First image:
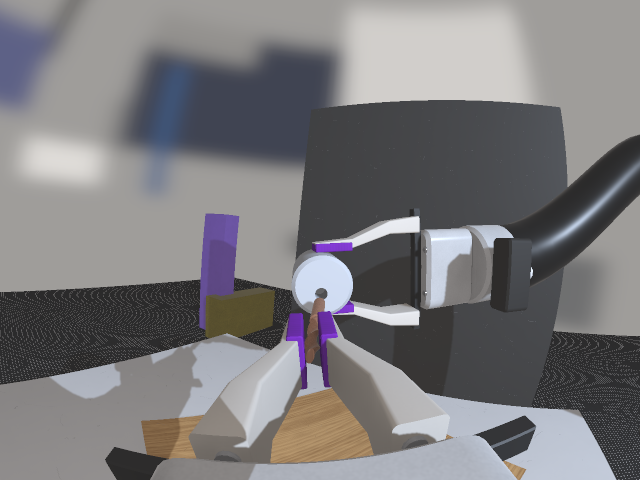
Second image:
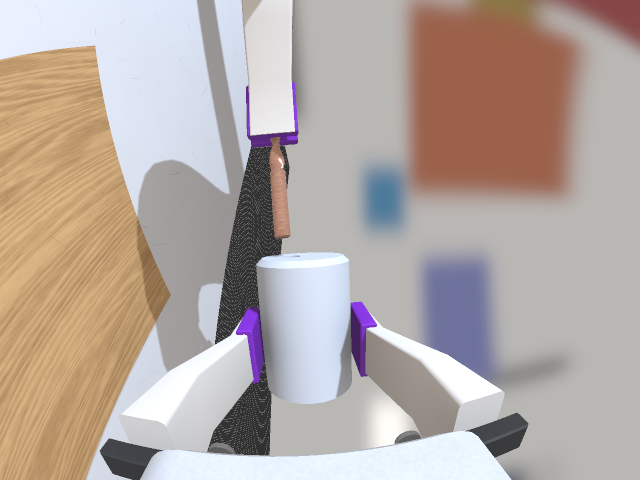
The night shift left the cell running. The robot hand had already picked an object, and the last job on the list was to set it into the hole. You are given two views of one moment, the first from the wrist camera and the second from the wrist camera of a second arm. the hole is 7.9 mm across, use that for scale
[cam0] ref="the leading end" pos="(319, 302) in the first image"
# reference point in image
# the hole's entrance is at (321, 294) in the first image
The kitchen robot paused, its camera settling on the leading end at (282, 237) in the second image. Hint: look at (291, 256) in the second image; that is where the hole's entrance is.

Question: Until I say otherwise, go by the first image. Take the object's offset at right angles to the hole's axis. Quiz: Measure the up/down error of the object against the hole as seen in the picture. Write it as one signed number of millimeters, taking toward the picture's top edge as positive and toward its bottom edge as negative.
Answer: -3.5 mm
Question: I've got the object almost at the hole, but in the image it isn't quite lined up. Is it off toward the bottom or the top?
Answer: bottom
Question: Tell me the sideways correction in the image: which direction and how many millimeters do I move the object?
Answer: Right, 1.8 mm
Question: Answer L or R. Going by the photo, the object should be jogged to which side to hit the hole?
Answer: R
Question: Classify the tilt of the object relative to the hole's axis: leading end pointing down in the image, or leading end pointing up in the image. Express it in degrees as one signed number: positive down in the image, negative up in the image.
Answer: -3
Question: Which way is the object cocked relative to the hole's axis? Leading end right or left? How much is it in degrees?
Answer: right, 7 degrees
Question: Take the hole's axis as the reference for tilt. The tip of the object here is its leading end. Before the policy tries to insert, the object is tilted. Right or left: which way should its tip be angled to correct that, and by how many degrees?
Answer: Left, 7 degrees
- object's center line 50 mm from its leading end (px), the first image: (313, 337)
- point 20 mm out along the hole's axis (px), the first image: (324, 302)
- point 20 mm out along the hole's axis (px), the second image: (289, 209)
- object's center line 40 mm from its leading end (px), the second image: (276, 151)
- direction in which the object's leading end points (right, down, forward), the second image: [0.10, 0.99, -0.09]
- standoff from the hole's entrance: 8.1 mm
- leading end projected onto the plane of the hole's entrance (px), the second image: (283, 256)
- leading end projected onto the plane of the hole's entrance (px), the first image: (318, 299)
